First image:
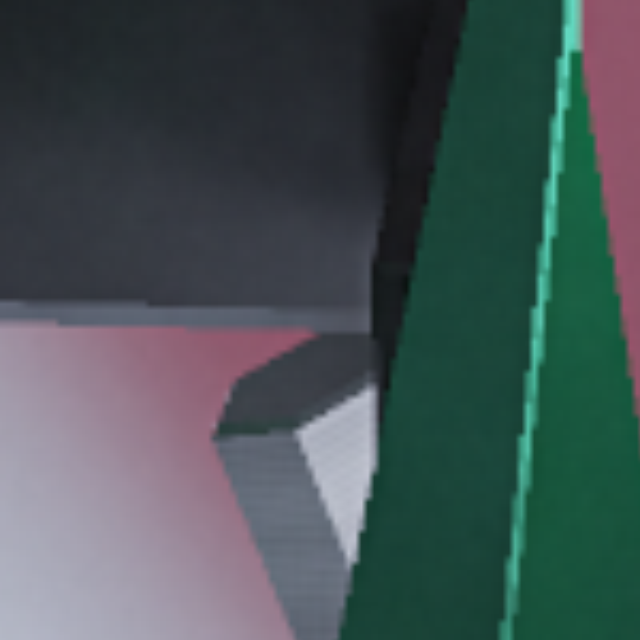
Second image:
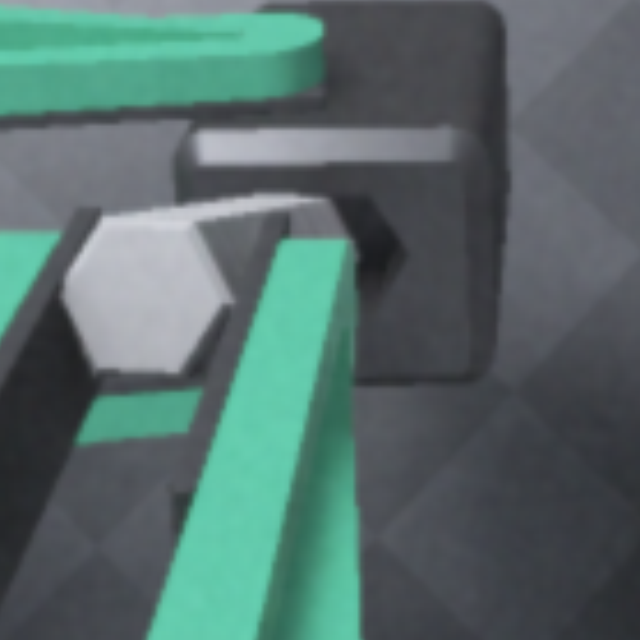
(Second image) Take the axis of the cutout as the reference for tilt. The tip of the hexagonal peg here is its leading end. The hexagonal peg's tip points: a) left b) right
b
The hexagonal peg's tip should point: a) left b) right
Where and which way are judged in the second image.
a
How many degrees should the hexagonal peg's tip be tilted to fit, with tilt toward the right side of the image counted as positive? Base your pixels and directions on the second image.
-10°
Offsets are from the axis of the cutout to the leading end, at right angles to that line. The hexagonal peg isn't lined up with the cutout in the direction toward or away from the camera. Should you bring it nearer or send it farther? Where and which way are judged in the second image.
Farther
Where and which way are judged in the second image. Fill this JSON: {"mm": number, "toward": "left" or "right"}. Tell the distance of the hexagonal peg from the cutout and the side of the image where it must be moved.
{"mm": 3.8, "toward": "right"}
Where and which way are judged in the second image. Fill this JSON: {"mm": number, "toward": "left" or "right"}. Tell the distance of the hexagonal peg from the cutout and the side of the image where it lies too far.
{"mm": 3.8, "toward": "left"}
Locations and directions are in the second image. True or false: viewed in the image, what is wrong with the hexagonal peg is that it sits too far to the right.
False
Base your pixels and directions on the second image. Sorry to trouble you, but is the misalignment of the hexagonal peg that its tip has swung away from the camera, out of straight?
Yes
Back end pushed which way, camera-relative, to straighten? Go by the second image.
Away from the camera.
